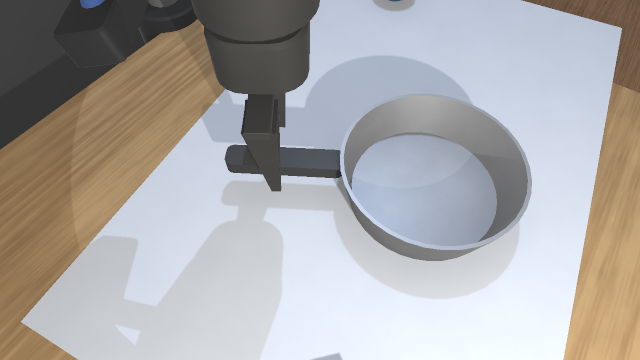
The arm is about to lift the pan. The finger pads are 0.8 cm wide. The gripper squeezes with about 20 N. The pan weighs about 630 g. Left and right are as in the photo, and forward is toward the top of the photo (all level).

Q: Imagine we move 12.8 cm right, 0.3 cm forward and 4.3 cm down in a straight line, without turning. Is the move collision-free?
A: No
